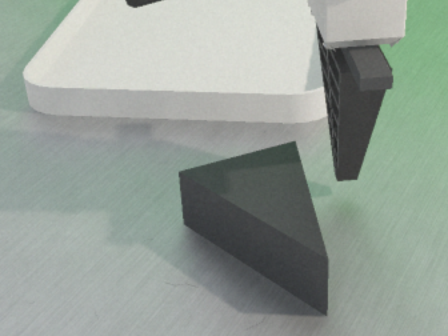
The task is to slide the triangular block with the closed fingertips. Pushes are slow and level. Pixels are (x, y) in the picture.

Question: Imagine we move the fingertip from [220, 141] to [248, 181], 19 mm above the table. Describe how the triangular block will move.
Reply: It slides along with almost no turn.
